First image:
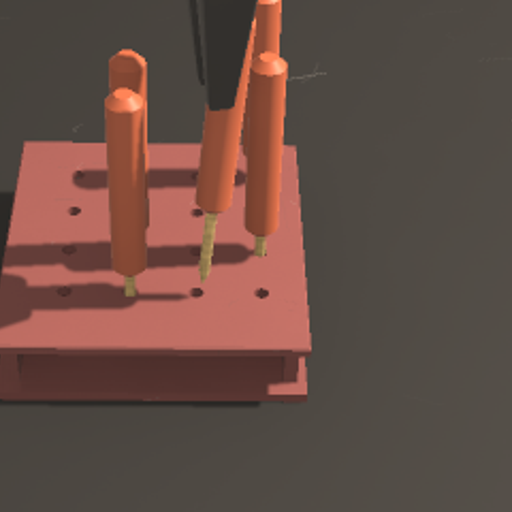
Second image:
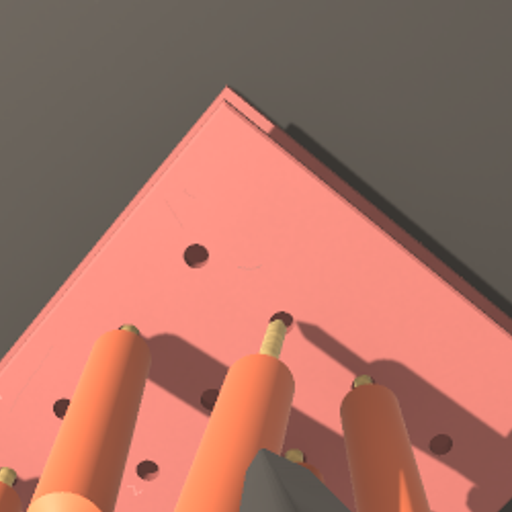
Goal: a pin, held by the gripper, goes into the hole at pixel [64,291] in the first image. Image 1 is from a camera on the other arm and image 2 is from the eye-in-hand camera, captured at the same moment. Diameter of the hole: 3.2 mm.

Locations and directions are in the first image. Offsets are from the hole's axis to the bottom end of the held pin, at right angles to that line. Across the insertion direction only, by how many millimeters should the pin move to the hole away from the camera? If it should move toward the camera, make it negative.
+2.9 mm
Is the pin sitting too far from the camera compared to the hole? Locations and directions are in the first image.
No
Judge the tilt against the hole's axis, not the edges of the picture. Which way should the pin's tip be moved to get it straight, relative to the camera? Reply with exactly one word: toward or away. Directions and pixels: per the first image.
away
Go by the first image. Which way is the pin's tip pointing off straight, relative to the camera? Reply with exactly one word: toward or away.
toward
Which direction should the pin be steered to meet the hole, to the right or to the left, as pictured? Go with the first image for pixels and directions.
It should be steered to the left.
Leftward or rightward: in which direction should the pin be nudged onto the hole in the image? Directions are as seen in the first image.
Leftward
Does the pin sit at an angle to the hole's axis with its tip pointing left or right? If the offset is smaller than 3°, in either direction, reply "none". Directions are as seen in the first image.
left
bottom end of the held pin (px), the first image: (202, 283)
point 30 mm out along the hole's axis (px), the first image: (55, 175)
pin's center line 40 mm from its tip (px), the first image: (223, 117)
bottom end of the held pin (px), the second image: (279, 320)
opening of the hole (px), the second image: (440, 444)
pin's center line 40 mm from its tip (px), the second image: (233, 472)
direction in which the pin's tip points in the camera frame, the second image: [0.13, -0.17, 0.98]
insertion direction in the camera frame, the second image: [0.01, -0.18, 0.98]
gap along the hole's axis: 3.4 mm
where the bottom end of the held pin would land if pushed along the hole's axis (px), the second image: (279, 310)
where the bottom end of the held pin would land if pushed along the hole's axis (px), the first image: (202, 295)
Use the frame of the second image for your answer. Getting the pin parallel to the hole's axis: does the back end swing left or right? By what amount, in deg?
right, 7°
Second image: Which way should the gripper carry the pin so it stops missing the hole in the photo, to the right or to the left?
It should carry it to the right.
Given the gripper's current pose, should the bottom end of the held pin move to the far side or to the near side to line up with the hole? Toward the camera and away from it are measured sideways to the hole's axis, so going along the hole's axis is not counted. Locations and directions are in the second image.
far side
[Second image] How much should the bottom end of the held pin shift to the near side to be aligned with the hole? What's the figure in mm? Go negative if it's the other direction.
-24.2
